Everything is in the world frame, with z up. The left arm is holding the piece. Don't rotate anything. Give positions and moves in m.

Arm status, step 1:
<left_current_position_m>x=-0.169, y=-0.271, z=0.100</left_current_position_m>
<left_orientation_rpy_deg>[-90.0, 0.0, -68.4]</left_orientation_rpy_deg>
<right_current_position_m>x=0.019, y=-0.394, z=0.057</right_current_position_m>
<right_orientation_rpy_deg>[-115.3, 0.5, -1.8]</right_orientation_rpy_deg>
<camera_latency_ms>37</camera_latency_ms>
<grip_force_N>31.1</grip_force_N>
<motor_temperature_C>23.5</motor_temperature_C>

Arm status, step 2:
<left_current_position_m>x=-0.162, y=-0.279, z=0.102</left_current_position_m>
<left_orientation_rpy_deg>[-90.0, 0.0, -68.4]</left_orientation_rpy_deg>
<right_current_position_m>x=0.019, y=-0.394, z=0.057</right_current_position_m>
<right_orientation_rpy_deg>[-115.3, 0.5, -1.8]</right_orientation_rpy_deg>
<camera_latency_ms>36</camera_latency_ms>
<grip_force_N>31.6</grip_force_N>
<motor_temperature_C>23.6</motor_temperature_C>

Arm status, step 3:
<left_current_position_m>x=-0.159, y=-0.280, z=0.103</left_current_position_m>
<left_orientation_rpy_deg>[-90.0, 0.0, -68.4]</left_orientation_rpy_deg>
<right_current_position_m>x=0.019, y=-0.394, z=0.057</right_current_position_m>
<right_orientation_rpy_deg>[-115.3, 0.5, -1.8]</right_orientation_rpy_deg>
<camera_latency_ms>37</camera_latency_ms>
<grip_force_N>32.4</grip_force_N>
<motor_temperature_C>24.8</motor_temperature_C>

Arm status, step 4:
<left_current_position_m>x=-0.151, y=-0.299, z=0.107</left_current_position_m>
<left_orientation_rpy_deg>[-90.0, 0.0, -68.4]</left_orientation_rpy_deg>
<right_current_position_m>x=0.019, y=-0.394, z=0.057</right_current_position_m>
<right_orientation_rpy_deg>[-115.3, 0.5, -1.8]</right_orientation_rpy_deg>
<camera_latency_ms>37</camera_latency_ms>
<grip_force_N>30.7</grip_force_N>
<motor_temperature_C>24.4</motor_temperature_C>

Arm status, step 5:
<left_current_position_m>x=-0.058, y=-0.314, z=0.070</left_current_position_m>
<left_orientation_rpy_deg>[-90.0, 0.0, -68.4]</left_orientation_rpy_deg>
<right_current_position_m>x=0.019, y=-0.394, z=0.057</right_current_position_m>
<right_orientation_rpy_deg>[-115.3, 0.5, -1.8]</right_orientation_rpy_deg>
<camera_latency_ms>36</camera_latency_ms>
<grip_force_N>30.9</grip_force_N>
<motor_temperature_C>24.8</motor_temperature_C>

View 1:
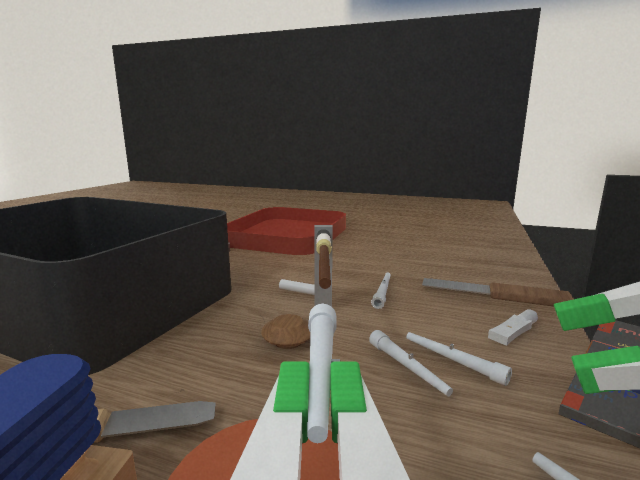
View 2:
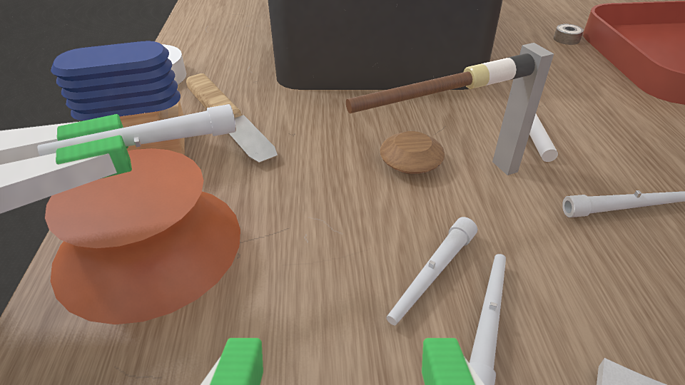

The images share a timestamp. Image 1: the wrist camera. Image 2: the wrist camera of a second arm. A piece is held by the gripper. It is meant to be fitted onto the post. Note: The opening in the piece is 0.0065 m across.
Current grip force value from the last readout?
30.9 N
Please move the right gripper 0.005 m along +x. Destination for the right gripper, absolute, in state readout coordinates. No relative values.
x=0.024, y=-0.394, z=0.057
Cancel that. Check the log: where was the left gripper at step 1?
x=-0.169, y=-0.271, z=0.100
